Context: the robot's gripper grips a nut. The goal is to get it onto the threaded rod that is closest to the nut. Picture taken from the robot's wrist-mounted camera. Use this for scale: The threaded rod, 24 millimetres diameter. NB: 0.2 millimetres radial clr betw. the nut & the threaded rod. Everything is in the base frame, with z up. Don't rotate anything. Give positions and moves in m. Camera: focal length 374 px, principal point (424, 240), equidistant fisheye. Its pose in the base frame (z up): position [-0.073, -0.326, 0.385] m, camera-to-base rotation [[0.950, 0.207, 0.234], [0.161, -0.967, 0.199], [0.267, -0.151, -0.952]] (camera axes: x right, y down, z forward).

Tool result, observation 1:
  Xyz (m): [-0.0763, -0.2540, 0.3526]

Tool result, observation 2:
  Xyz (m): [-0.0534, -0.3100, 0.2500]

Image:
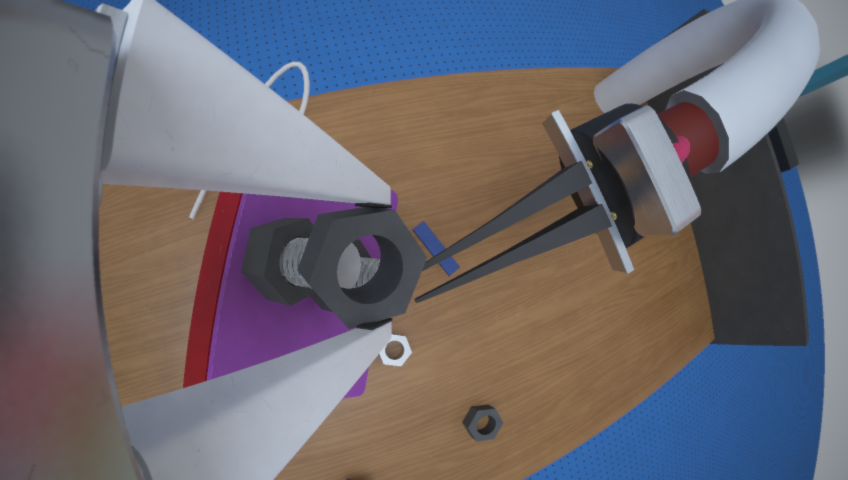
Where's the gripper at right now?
[-0.0534, -0.3100, 0.2500]

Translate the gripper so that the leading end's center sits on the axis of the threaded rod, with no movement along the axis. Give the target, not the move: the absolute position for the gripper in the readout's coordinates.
[-0.0453, -0.3122, 0.2418]

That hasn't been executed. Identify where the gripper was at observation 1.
[-0.0763, -0.2540, 0.3526]

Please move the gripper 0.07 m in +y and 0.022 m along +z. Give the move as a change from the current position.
[0.0000, 0.0700, 0.0220]
